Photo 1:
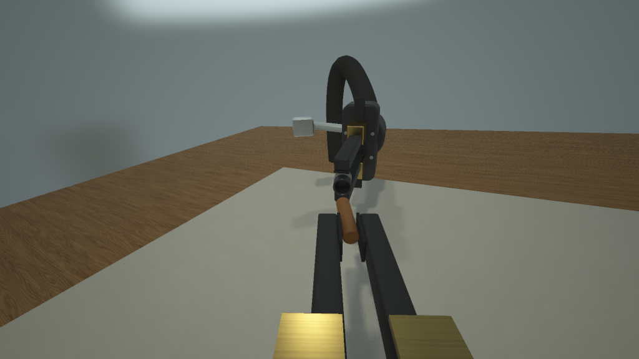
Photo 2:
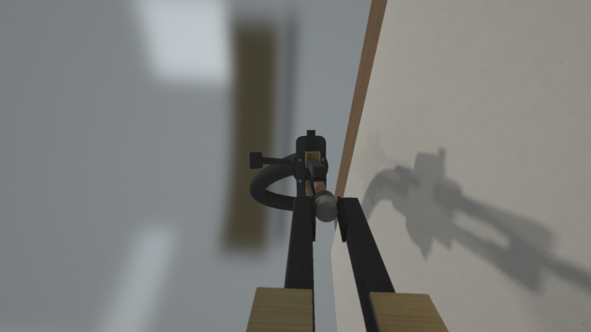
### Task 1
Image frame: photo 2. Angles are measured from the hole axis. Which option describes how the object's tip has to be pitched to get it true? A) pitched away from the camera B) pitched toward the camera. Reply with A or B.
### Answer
A
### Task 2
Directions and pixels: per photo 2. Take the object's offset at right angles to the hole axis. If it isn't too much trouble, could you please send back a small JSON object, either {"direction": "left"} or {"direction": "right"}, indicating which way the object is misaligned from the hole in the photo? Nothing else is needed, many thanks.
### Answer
{"direction": "left"}
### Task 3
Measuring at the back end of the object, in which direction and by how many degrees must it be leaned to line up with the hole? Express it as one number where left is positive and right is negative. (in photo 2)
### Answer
-2°
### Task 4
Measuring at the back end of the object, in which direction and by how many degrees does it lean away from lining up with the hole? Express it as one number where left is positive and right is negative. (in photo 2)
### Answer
+2°
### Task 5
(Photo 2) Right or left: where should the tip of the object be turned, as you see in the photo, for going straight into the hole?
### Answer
left
